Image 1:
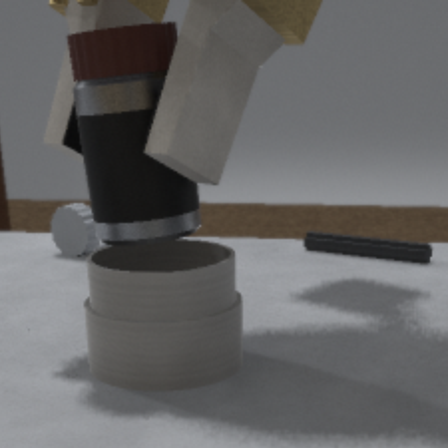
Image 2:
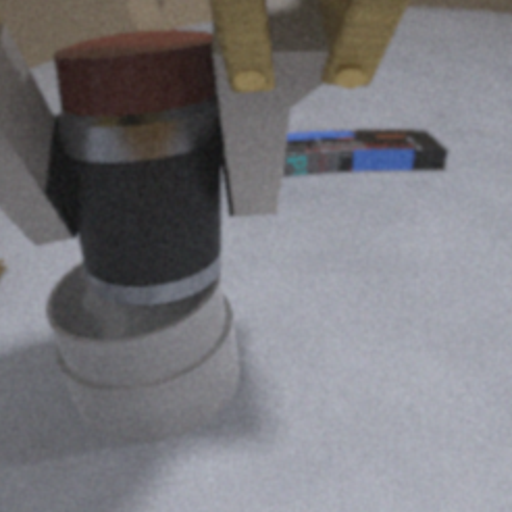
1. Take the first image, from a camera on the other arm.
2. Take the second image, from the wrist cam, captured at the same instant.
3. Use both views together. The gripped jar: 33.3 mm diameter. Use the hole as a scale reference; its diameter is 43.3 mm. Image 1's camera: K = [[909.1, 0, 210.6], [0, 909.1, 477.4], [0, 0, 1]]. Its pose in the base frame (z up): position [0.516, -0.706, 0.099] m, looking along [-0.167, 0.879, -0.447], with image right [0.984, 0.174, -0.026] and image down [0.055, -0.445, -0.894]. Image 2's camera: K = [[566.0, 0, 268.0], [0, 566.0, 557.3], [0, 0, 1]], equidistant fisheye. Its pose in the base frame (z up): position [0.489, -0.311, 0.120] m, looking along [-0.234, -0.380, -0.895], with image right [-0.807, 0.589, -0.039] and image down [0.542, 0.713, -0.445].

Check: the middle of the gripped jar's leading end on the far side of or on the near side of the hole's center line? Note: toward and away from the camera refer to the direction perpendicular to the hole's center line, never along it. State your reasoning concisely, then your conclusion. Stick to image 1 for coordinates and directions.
Image 1: lower end at (149, 236), hole at (161, 254)
Image 2: lower end at (154, 272), hole at (131, 285)
Let g be the gap along the axis, d the offset away from image 1's camera, and s the offset to the right in image 1
s ≈ -3.2 mm
In image 1 it looks 5.9 mm out along the axis: 0.98 g + 0.22 d = 5.9
In image 2 it looks 1.5 mm out along the axis: 0.83 g - 0.47 d - 0.3 s = 1.5
Solving: g = 4.5 mm, d = 6.8 mm
Answer: far side

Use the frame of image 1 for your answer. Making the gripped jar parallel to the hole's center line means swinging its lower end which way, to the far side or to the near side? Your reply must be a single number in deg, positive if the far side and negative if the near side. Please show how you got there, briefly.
If it were straight, the gripped jar would be seen about 78° from end-on
It's seen about 81° from end-on
Its top leans 81 - 78 = 3° to the far side, so its lower end points to the near side
Answer: 3

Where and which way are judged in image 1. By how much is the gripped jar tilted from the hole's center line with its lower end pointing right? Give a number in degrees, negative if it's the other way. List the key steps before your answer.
Lower end at (149, 236)
50 mm back along its center line: (126, 62)
If it were straight, that would be at (140, 61)
The difference has a component of 14.2 px left
At about 3.45 px/mm, that's 14.2 / 3.45 = 4.1 mm
Its top leans asin(4.1 / 50) = 5° that way, so its lower end points right
Answer: 5
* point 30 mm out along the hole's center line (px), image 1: (155, 152)
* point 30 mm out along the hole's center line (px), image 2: (105, 184)
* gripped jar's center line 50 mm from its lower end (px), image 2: (138, 79)
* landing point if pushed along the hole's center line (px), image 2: (157, 286)
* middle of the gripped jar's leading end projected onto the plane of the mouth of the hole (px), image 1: (150, 250)

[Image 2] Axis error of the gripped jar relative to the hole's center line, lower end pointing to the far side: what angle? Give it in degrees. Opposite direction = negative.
0
